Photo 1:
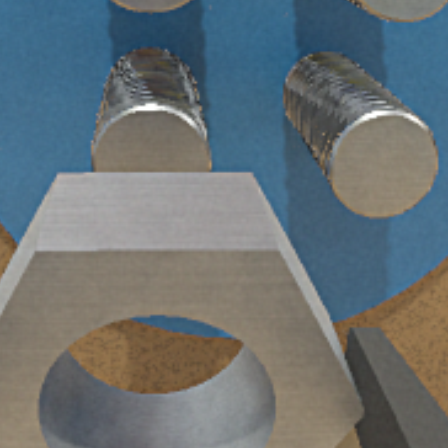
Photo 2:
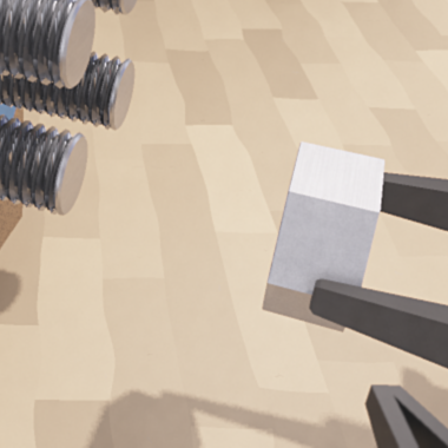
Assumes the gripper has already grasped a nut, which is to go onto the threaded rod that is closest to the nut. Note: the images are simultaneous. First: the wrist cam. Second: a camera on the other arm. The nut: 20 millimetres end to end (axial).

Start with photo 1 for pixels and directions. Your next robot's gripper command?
It's lined up and straight, so slide it straight on.

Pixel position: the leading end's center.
x=155, y=315

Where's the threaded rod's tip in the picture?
x=151, y=163

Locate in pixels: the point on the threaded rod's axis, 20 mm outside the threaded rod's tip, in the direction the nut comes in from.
x=151, y=203

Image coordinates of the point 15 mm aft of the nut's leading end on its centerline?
x=156, y=386

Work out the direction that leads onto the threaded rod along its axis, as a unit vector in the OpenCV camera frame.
[-0.02, -0.49, 0.87]

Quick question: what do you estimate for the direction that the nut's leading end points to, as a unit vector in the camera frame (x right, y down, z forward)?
[-0.02, -0.49, 0.87]

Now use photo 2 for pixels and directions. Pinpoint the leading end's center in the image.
x=280, y=226

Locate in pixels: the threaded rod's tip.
x=74, y=175

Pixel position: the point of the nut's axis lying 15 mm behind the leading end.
x=341, y=241

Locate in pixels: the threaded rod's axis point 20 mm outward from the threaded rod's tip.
x=144, y=192

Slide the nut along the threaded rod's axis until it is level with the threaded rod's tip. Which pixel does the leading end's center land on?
x=74, y=175

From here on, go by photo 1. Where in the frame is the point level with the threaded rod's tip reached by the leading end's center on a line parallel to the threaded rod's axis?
x=152, y=163
